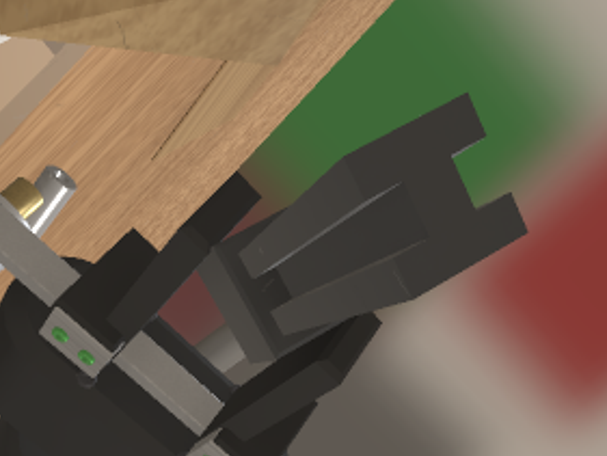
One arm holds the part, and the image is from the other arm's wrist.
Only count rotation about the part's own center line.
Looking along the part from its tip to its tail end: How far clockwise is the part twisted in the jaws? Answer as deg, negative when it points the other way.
18
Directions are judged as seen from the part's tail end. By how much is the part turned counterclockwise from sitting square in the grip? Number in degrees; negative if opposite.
18
